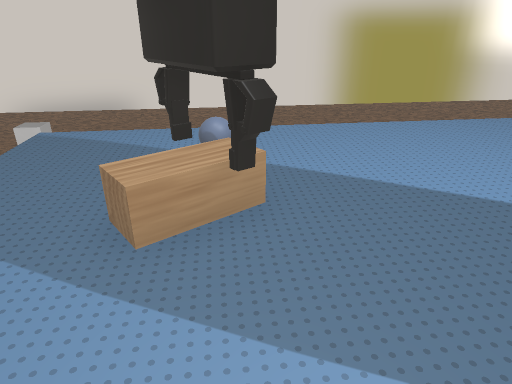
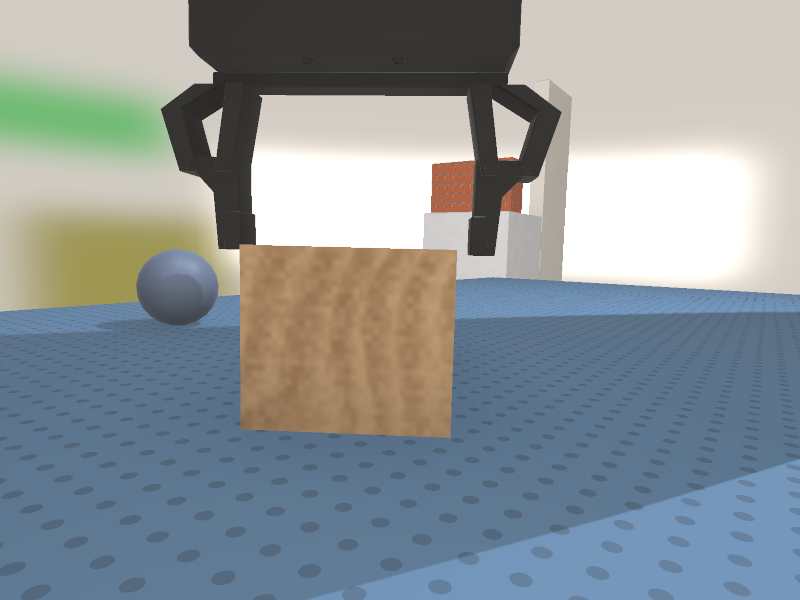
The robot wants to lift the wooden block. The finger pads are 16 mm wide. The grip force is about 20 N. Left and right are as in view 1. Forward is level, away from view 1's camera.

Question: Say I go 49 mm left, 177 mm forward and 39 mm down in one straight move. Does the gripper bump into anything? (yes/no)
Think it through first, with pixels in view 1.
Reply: Path of the gripper's tip: (208, 151) to (189, 139)
Height above the table: 46 mm to 7 mm
After 12 mm, a finger hits the wooden block at (227, 160).
Answer: yes
